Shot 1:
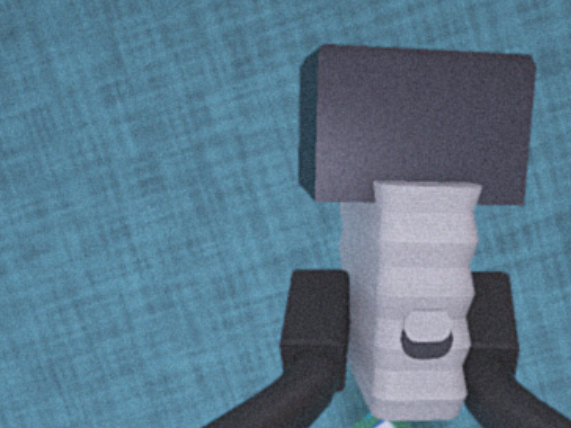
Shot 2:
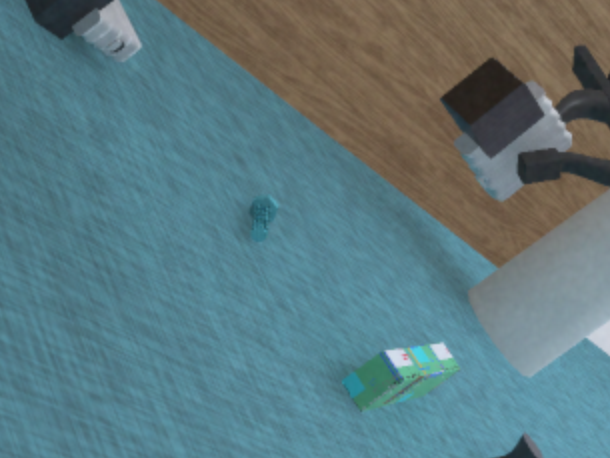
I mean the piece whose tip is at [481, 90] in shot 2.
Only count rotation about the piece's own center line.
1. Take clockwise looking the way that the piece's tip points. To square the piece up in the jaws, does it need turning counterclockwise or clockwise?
counterclockwise
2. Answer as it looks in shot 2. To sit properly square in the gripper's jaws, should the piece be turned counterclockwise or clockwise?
clockwise
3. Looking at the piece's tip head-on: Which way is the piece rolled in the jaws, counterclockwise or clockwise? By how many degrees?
counterclockwise, 12°
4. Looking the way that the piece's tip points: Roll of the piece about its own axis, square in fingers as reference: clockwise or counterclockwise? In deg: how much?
clockwise, 12°
